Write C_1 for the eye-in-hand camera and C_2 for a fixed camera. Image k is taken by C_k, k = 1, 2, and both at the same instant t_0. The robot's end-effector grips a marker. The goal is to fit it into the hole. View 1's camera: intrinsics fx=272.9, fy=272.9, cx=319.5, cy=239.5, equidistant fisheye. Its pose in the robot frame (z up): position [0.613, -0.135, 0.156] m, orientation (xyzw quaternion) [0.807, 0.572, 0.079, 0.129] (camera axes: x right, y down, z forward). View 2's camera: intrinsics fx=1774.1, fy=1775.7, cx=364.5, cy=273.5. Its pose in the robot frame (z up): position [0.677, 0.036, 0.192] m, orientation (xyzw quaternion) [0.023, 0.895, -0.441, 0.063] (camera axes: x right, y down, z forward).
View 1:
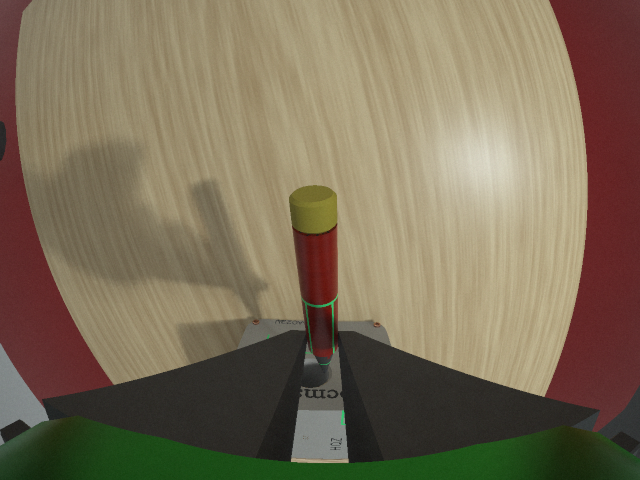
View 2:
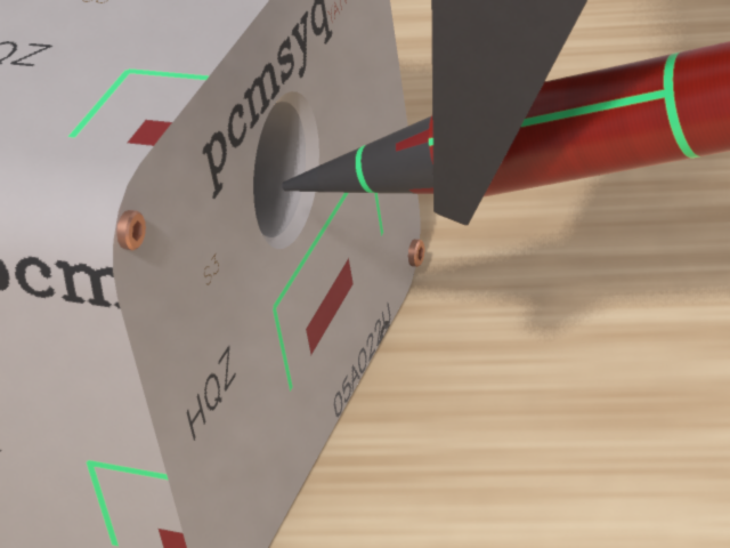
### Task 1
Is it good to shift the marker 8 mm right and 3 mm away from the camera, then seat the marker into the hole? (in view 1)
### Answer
No. That move goes the wrong way. Tilt the marker's rear end 3° right and 17° away from the camera, pivoting on its leading end. Move the marker 8 mm left and 3 mm away from the camera. Then slide it straight in.
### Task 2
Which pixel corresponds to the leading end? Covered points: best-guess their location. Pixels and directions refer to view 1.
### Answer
(324, 372)
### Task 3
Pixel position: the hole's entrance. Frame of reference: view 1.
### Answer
(310, 372)
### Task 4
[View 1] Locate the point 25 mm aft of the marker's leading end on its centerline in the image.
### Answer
(323, 346)
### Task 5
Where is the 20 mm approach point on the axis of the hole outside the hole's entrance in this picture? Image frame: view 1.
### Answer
(310, 344)
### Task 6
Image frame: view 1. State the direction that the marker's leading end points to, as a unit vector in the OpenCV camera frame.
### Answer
[0.05, 0.83, 0.56]
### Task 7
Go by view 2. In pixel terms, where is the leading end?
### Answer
(284, 186)
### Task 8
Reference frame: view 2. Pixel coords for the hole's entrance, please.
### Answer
(287, 170)
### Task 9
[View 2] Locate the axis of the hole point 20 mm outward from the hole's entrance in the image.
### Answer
(416, 184)
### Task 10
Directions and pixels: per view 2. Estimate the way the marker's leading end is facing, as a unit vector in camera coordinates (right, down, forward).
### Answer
[-0.86, 0.15, 0.48]
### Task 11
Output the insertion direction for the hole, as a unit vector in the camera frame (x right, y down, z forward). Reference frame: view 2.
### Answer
[-0.93, -0.12, 0.36]
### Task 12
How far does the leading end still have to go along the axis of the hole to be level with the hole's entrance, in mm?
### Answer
3 mm
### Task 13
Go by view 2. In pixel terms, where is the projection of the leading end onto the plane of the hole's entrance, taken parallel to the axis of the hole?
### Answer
(263, 184)
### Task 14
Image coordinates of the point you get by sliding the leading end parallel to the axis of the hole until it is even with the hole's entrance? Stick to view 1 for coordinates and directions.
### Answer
(324, 376)
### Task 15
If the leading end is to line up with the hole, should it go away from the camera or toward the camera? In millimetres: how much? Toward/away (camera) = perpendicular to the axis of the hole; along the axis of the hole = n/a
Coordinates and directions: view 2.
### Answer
8 mm away
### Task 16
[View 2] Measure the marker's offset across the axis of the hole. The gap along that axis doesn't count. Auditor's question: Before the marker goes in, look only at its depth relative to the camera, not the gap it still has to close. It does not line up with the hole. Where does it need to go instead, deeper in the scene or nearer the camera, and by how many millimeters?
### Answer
Deeper in the scene, 8 mm
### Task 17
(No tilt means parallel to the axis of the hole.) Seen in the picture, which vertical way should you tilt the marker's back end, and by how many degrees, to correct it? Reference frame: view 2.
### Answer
Down, 15°
